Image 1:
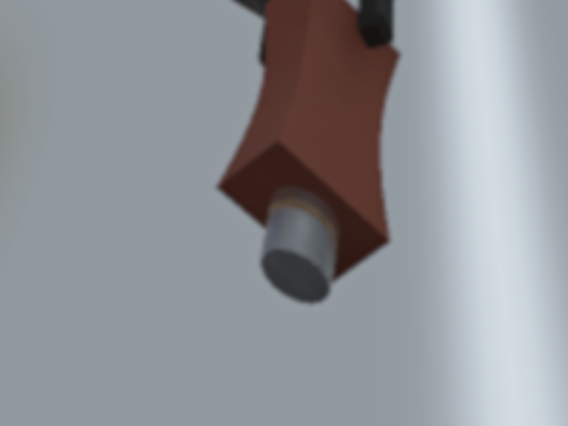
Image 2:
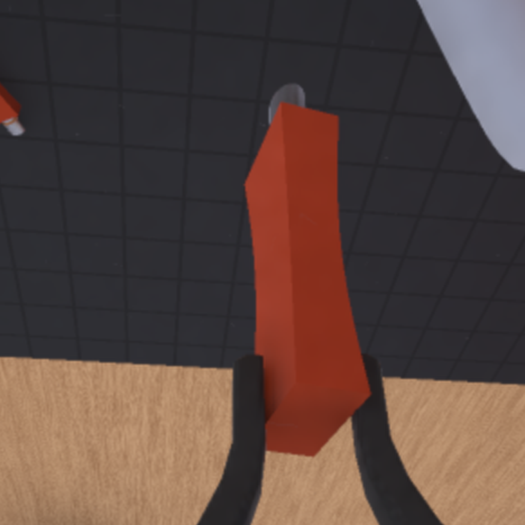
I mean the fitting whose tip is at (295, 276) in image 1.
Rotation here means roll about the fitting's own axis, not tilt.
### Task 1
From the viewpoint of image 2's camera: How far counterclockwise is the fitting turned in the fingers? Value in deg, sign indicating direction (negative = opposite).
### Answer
-18
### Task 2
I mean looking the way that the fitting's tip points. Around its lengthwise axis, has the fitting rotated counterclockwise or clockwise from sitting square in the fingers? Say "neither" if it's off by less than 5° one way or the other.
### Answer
Clockwise
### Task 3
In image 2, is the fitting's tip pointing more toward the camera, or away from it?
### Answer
Away
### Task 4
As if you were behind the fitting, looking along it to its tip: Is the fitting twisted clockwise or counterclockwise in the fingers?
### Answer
Clockwise
